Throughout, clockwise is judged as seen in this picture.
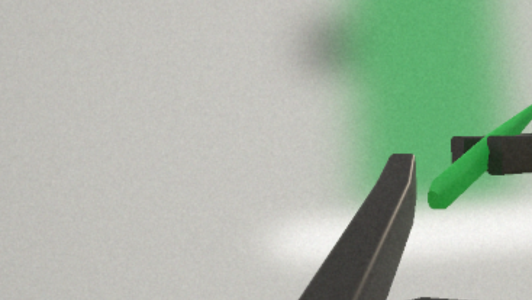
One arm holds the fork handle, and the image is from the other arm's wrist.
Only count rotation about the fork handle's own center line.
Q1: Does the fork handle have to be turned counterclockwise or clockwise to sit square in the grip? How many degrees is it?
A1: Counterclockwise, 20 degrees

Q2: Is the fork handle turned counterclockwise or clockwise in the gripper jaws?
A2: Clockwise
